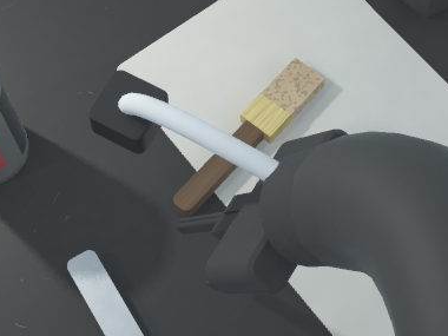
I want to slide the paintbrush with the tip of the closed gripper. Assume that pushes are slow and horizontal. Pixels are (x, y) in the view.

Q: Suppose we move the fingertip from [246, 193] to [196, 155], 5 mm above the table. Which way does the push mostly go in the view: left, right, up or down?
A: left

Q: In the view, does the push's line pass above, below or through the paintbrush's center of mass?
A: Below it

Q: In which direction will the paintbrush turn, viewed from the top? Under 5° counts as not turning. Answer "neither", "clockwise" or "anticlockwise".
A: clockwise
